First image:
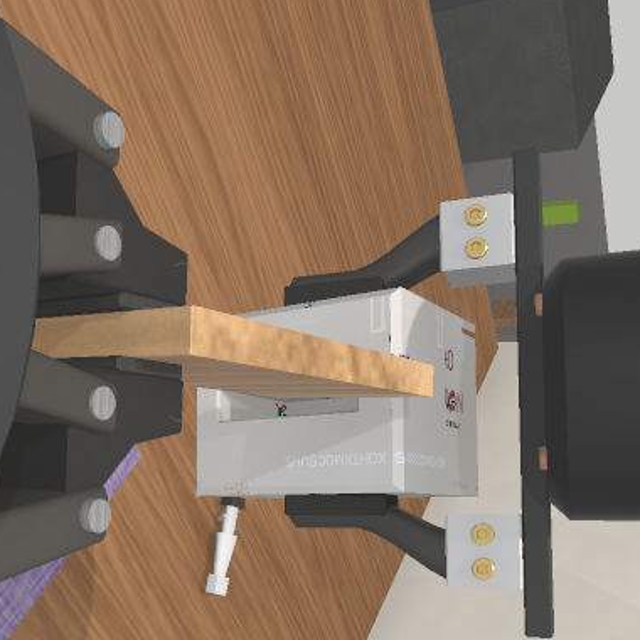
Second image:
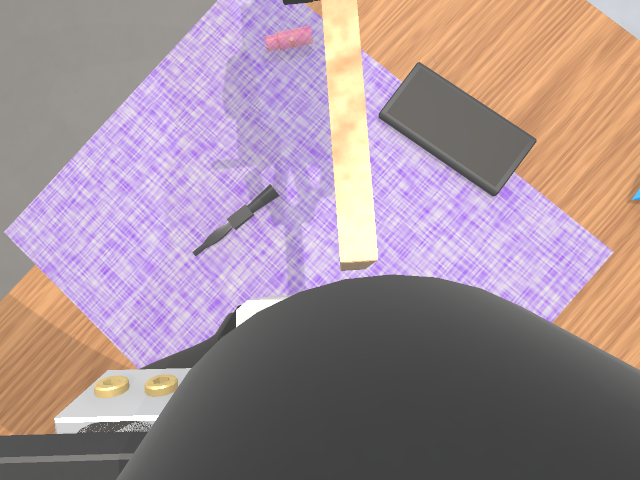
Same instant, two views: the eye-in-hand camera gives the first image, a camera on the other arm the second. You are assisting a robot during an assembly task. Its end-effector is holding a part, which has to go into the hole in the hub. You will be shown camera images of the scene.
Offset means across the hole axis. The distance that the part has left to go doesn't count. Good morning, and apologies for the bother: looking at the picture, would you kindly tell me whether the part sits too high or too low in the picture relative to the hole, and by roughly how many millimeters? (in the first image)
Too high, by 7.6 mm
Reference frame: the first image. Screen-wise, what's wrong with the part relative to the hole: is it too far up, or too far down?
It's too far up on the screen.
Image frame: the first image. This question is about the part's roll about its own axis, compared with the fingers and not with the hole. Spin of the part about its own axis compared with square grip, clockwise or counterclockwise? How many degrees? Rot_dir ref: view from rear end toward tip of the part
0 degrees
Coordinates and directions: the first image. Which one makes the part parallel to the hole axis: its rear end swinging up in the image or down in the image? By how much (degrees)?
Up, 2 degrees
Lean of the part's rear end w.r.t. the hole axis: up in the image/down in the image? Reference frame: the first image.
Down
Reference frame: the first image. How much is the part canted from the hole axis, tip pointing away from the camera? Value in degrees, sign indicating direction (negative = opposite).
1
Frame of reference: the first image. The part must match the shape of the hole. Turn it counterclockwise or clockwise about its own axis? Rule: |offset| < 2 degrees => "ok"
Counterclockwise
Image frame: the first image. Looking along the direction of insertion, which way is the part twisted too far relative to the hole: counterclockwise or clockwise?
clockwise
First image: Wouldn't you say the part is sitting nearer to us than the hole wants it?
Yes
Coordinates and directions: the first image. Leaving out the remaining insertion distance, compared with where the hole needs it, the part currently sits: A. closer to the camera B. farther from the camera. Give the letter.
A
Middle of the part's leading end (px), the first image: x=352, y=382
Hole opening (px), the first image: x=283, y=398
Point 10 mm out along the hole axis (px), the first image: x=262, y=394
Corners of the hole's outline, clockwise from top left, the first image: x=218, y=388, x=356, y=374, x=356, y=409, x=218, y=420
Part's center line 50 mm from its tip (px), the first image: x=229, y=361
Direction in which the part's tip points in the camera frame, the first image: [0.59, 0.02, 0.81]
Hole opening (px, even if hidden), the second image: x=342, y=295
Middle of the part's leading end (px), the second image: x=355, y=266
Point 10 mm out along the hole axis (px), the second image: x=341, y=259
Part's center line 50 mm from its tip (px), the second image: x=339, y=58
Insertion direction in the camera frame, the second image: [0.02, 0.99, -0.12]
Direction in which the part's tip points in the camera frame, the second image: [0.07, 0.99, -0.11]
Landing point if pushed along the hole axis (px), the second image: x=356, y=297
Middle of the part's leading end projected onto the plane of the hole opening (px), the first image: x=365, y=386
